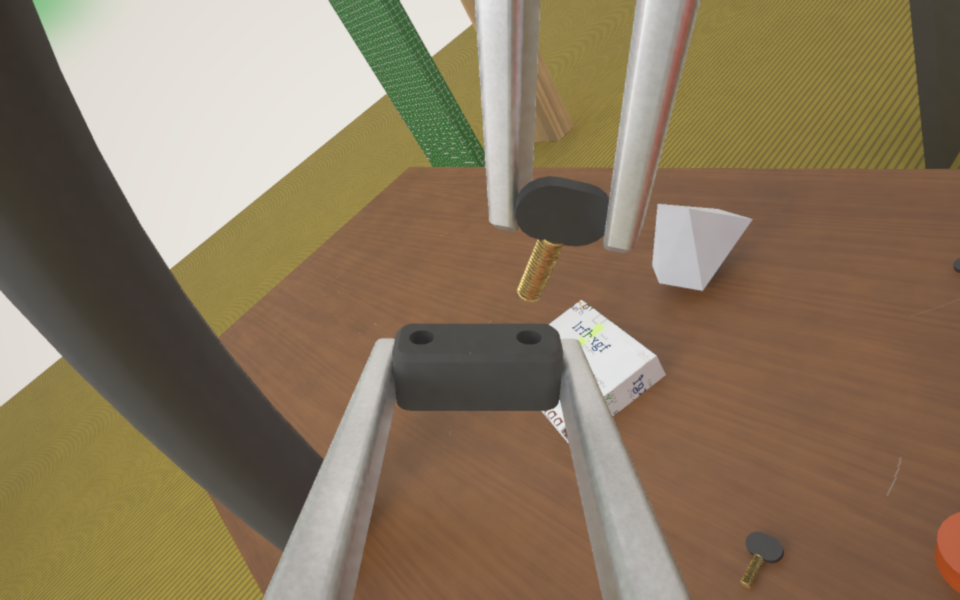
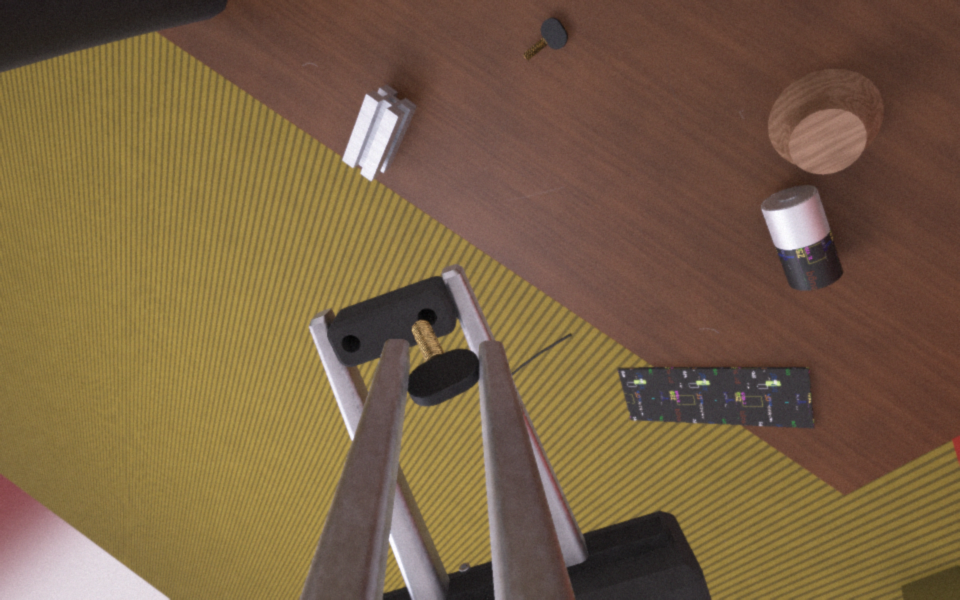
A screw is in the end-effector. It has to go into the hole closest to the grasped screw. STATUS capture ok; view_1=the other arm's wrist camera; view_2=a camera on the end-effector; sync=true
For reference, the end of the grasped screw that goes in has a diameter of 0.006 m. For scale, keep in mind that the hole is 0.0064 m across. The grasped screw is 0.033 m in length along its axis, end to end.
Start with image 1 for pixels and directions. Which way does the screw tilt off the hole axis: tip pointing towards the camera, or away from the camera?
Away
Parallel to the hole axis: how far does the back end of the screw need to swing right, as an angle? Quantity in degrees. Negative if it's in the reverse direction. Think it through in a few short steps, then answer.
Tip at [528, 293]
30 mm back along its center line: [571, 195]
If it were straight, that would be at [534, 173]
The difference has a component of 36.8 px right
At about 4.77 px/mm, that's 36.8 / 4.77 = 7.7 mm
Its back end leans asin(7.7 / 30) = 15° that way, so its tip points left
Answer: -15
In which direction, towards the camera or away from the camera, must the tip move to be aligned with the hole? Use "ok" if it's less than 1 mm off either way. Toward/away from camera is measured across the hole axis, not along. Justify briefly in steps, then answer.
Image 1: tip at [528, 293], hole at [528, 337]
Image 2: tip at [421, 327], hole at [427, 317]
Let g be the gap along the axis, d the offset away from image 1's camera, and s the offset to the right in image 1
s ≈ -0.7 mm
In image 1 it looks 10.6 mm out along the axis: 0.83 g + 0.57 d = 10.6
In image 2 it looks 3.4 mm out along the axis: 0.37 g - 0.84 d - 0.4 s = 3.4
Solving: g = 11.8 mm, d = 1.5 mm
Answer: Towards
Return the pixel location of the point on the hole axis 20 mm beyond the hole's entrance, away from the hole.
[532, 266]
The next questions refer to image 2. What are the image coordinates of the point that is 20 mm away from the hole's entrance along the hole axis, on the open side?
[422, 342]
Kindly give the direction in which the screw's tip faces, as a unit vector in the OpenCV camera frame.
[-0.32, -0.46, 0.83]
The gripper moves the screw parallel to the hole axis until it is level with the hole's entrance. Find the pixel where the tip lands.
[424, 314]
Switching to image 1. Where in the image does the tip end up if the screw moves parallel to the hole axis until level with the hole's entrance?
[526, 334]
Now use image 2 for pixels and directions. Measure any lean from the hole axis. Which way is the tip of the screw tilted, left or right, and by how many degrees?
Left, 20 degrees
